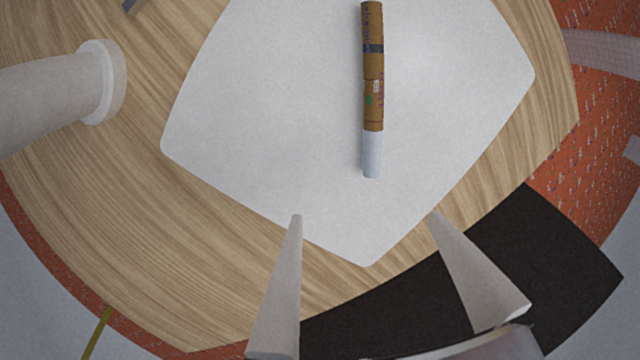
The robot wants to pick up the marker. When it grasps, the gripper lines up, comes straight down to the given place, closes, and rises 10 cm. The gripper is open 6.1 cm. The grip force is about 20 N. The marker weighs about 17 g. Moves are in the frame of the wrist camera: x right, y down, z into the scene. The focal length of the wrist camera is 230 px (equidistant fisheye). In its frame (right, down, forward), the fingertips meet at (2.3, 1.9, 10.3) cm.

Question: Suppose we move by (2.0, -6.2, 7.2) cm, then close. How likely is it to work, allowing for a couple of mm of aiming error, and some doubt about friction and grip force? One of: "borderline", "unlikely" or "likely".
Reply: likely
